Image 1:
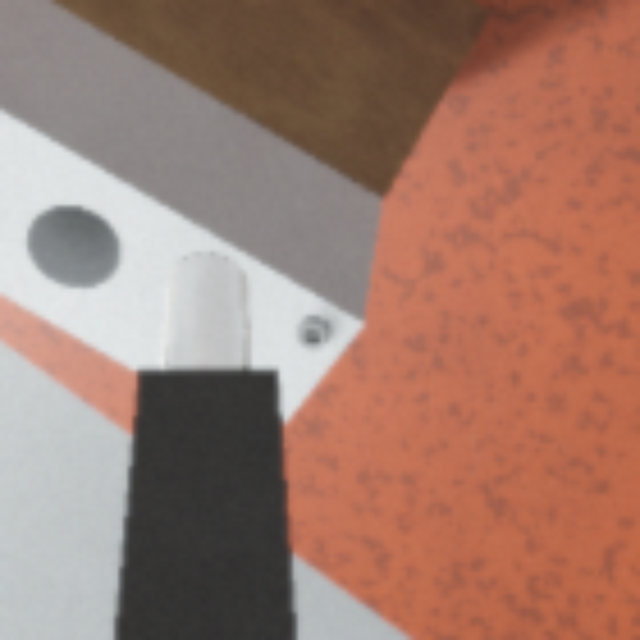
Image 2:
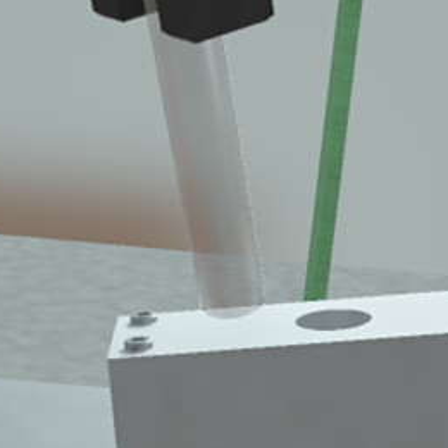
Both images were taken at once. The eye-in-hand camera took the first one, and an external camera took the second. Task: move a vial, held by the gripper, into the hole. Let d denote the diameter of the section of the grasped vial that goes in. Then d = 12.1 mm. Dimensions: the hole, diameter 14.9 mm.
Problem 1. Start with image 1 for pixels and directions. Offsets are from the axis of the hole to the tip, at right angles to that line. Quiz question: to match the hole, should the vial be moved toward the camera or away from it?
Away from it
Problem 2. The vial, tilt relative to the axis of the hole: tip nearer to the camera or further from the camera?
further
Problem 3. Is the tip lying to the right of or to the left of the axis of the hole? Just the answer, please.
right
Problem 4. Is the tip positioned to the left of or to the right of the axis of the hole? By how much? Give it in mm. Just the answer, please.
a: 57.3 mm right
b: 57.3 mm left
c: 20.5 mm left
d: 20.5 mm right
d
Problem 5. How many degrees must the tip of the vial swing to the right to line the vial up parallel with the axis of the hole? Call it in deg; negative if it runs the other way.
6.5
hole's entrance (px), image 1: (73, 247)
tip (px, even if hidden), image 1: (207, 286)
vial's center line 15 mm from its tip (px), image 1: (206, 334)
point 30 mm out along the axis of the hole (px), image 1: (21, 363)
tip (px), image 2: (233, 305)
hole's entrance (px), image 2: (333, 319)
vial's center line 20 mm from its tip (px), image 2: (216, 206)
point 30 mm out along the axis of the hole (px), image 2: (323, 166)
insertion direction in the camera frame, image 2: [0.08, 0.97, 0.21]
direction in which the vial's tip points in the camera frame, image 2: [0.16, 0.91, 0.39]
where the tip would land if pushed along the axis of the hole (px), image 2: (236, 343)
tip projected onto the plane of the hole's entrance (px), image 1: (215, 259)
